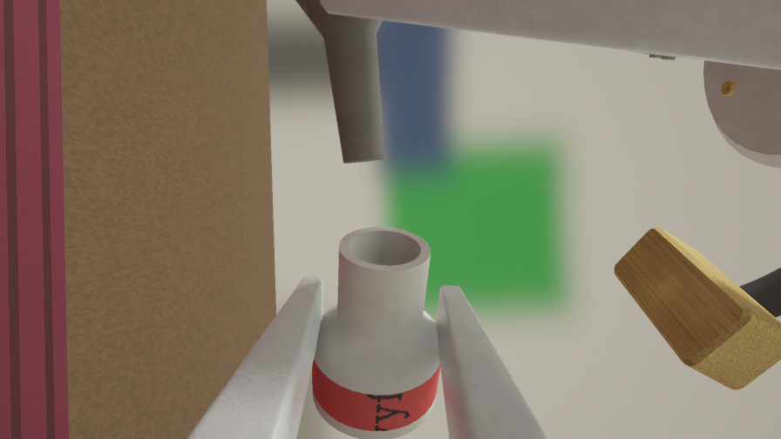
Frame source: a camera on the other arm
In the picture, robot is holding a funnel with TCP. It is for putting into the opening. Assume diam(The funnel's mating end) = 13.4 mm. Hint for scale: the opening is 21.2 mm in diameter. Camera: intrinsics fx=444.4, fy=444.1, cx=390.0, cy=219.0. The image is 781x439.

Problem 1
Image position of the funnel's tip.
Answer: (363, 161)
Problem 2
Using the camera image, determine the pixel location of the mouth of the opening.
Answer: (385, 246)
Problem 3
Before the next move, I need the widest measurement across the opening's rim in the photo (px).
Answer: 72
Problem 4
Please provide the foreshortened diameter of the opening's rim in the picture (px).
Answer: 34
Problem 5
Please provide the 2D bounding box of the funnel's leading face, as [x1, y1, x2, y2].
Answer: [343, 158, 384, 163]
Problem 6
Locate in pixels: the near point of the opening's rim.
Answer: (384, 265)
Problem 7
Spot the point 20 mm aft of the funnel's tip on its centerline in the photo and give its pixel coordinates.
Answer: (355, 82)
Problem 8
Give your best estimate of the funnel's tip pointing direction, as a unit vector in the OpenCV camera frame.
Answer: [0.11, 0.99, 0.09]
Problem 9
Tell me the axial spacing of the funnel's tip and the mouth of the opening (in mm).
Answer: 26.5
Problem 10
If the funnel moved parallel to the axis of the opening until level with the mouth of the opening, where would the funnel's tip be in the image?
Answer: (359, 250)
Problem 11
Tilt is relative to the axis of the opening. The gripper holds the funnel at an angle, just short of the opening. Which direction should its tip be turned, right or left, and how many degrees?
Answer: Left, 10 degrees
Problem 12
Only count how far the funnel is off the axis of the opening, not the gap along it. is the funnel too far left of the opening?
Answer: yes
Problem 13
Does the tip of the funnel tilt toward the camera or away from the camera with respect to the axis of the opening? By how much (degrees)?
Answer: 20° toward
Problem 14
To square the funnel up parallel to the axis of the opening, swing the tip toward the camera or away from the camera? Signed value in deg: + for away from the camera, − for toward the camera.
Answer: 20
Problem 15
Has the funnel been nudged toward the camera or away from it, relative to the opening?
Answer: Toward it
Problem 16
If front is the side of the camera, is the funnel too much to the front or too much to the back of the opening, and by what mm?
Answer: Too much to the front, 3.1 mm.
